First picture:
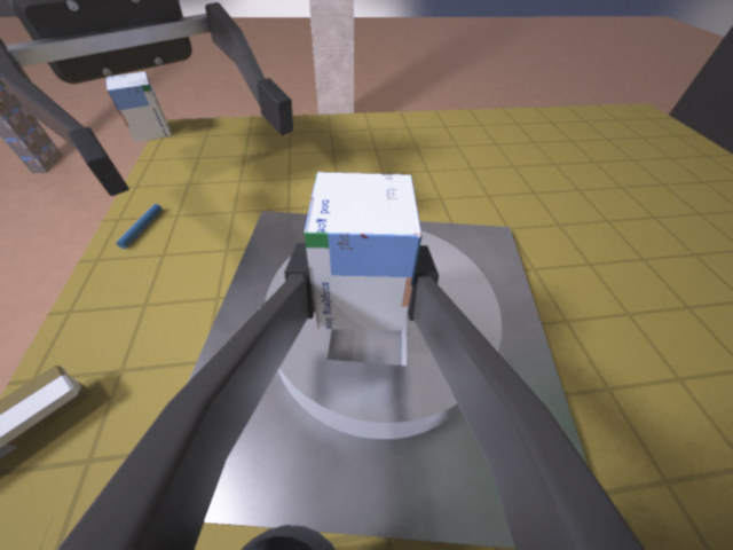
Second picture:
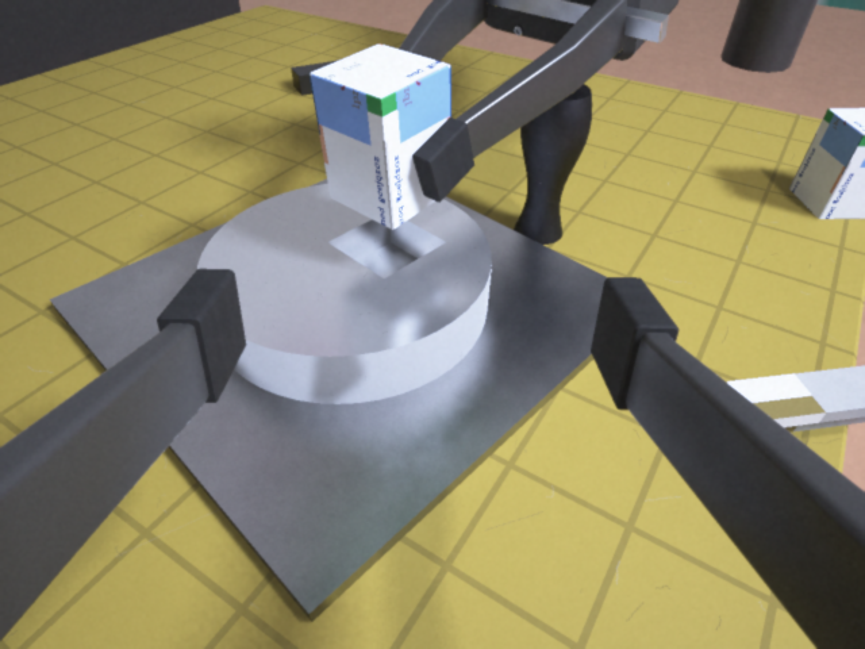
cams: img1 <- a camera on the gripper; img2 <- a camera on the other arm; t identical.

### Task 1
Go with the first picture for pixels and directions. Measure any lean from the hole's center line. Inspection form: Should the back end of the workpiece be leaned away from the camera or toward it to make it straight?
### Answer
The back end should be leaned 3° toward the camera.
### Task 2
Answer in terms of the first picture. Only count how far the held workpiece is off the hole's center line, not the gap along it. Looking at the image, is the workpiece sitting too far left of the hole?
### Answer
Yes
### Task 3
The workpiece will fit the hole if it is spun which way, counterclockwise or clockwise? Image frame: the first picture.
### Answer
clockwise
